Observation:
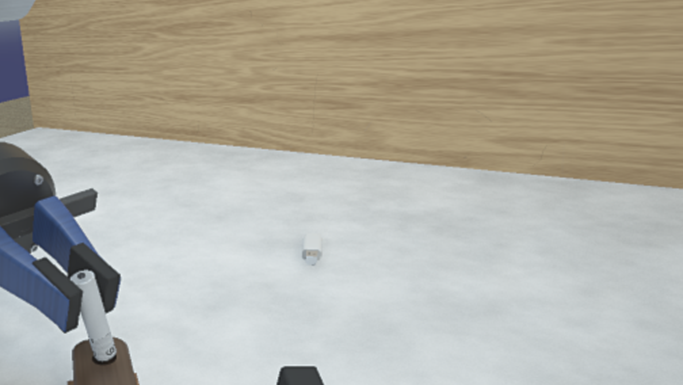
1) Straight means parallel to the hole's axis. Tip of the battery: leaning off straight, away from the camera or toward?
Away
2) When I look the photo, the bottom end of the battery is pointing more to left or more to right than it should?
right
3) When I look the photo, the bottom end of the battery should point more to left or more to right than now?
left
